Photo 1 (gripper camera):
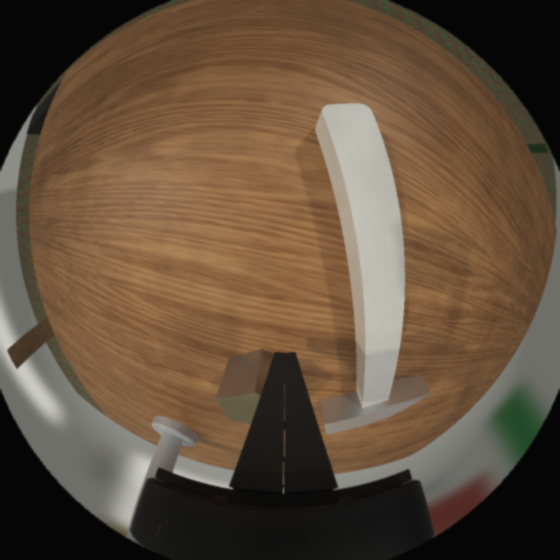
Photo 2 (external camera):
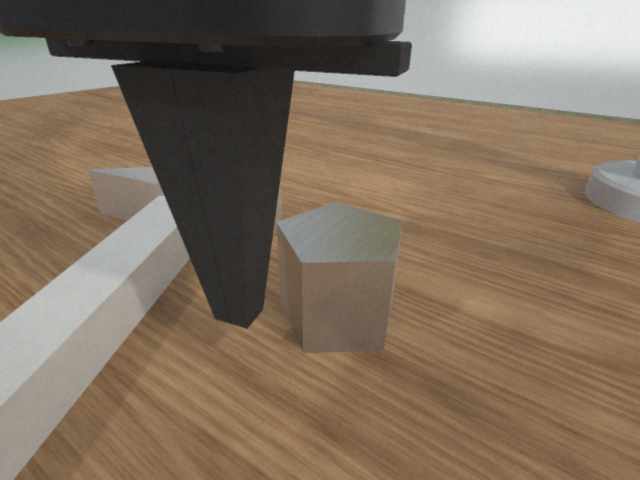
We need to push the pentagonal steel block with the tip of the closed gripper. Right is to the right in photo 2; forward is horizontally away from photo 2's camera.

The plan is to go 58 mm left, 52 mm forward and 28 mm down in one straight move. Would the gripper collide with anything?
Yes.
